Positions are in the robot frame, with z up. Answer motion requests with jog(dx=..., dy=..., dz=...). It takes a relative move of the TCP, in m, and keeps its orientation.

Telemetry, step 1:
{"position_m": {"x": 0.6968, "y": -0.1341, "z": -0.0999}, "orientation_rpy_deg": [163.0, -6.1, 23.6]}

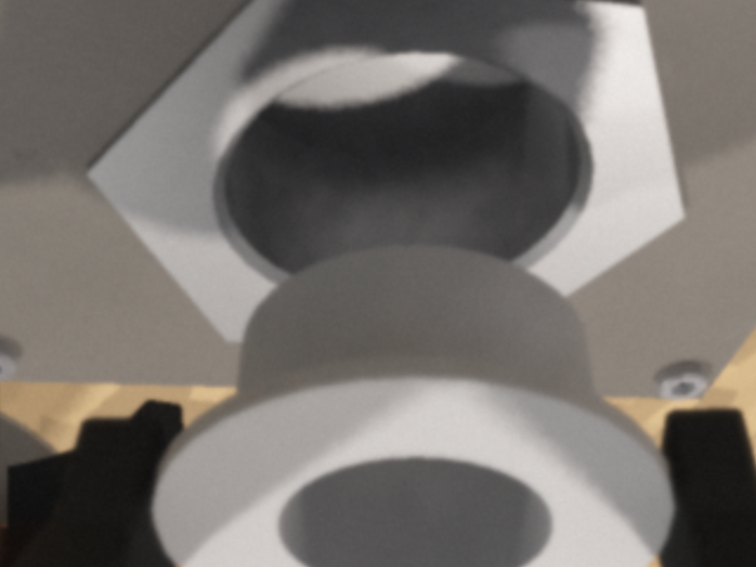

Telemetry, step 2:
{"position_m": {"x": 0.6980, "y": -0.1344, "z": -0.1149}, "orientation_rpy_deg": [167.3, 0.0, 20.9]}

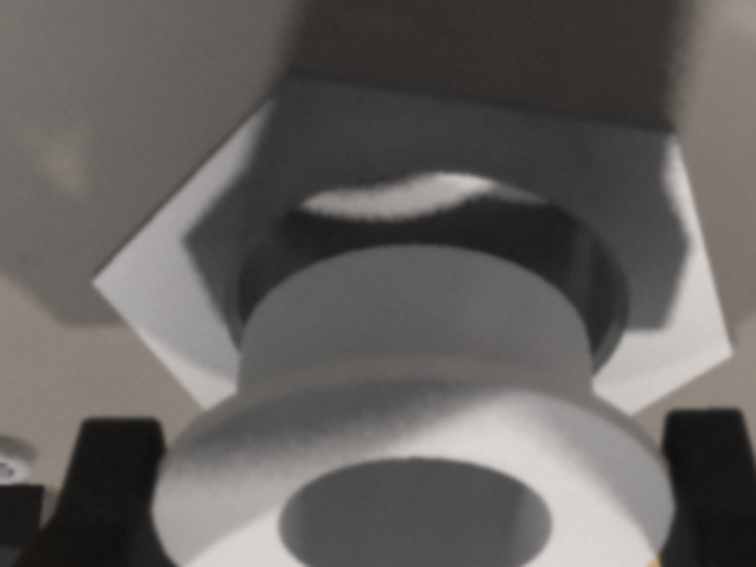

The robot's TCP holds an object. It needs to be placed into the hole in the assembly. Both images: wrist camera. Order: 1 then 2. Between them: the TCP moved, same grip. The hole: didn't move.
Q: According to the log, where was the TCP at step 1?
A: {"x": 0.6968, "y": -0.1341, "z": -0.0999}
